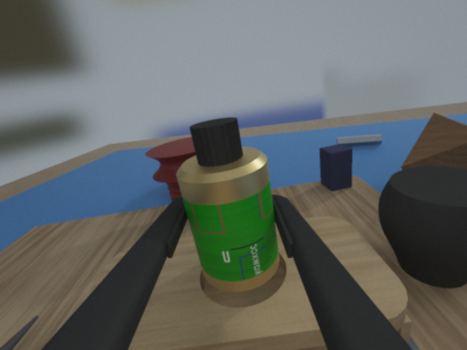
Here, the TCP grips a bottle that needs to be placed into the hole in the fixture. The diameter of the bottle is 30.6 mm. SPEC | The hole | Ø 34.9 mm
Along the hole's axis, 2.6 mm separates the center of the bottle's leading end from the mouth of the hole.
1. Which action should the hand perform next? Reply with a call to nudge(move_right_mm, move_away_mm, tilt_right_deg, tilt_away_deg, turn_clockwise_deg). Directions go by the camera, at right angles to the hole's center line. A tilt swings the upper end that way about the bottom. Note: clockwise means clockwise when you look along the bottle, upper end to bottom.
nudge(0.0, 0.0, 0, 0, 0)
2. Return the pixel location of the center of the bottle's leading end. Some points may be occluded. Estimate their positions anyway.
(241, 264)
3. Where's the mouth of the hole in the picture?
(242, 269)
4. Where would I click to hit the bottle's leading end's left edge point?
(208, 271)
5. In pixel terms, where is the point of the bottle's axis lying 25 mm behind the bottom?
(230, 210)
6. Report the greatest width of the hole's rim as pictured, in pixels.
87
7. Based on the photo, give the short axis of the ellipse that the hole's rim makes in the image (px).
64
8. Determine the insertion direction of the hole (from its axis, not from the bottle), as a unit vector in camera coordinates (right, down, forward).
[0.17, 0.92, 0.36]
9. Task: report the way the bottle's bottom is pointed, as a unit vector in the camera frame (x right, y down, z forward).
[0.17, 0.92, 0.36]
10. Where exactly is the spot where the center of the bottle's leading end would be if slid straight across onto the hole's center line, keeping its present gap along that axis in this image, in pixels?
(241, 264)
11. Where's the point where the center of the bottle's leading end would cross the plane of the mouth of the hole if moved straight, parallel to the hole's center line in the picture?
(242, 269)
